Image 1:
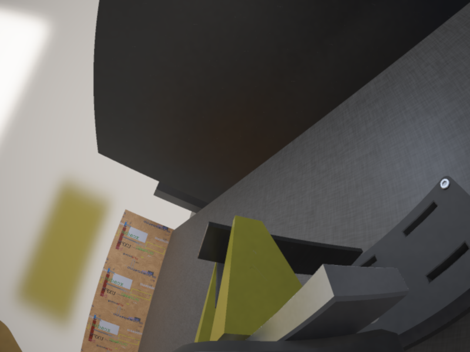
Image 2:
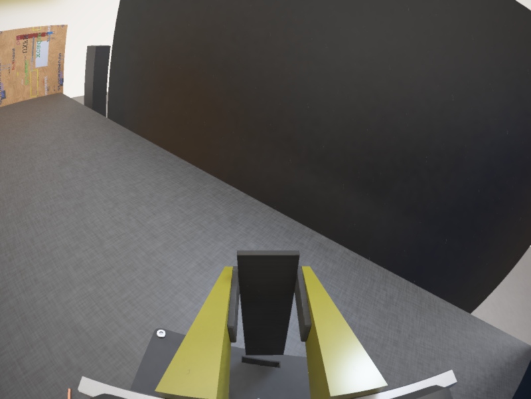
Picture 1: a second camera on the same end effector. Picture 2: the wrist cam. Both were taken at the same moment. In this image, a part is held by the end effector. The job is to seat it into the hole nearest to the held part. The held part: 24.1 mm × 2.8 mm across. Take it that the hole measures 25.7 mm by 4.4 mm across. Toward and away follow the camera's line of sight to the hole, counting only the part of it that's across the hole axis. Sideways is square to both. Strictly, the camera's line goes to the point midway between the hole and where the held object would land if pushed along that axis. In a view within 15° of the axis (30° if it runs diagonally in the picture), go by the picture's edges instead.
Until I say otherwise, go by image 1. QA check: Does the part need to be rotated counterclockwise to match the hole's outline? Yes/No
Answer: No
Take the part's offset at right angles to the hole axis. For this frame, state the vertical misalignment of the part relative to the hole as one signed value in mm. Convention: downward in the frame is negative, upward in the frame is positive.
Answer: +1.0 mm
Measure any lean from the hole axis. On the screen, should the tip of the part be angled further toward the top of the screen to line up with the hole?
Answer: No
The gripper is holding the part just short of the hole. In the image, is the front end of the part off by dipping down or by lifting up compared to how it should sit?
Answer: up
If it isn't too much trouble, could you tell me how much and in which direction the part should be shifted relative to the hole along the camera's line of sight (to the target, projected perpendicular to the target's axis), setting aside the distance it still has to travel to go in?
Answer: 1.4 mm toward the camera
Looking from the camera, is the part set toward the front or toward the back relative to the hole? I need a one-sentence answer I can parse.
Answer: It is set toward the back.
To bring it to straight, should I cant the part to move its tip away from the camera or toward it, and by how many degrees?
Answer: Tip away from the camera, 2°
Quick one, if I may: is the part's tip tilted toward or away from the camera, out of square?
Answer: Toward
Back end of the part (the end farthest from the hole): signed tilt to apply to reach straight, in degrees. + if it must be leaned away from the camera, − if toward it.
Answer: -2°
